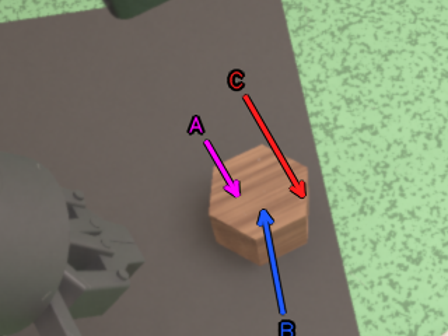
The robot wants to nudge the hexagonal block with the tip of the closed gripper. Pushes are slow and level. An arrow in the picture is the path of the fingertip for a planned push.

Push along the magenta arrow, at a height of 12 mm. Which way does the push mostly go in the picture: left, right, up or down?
down

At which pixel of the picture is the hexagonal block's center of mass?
[261, 205]

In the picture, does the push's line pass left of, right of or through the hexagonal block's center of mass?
Left of it

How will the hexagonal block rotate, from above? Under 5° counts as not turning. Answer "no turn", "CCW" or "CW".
CCW
